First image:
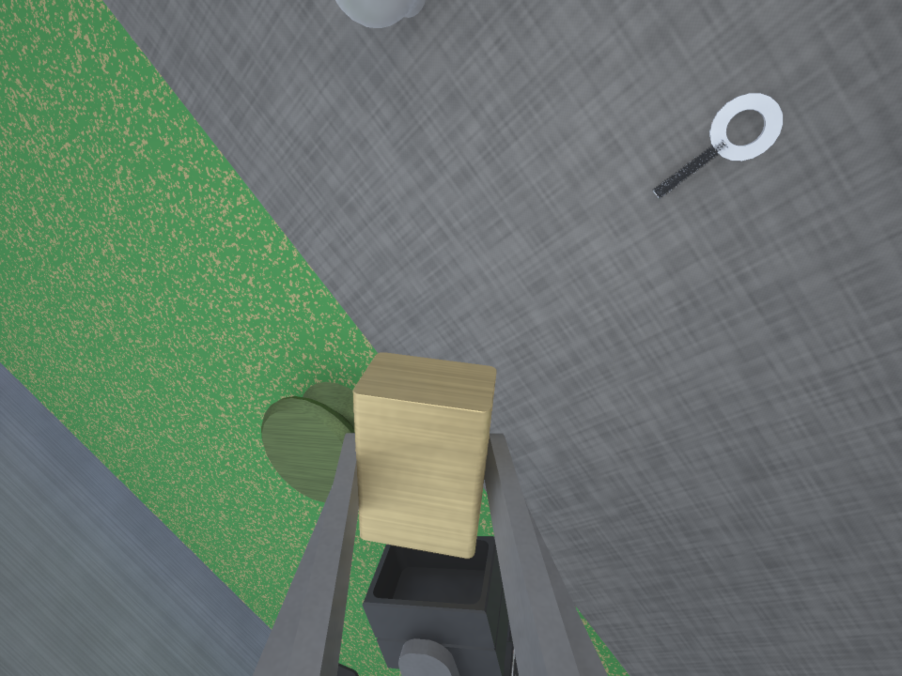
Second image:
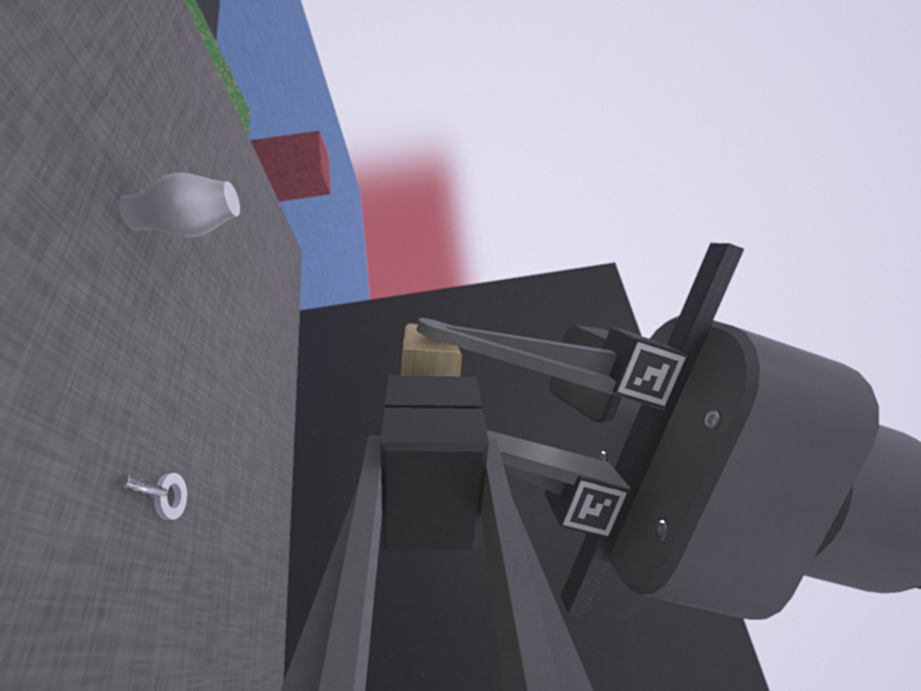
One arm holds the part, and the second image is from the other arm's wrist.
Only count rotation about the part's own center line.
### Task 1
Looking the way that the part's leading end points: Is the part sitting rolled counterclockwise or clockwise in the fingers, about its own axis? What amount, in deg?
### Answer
13° clockwise
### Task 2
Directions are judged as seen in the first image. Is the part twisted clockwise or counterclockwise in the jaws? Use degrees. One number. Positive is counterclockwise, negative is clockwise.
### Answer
-13
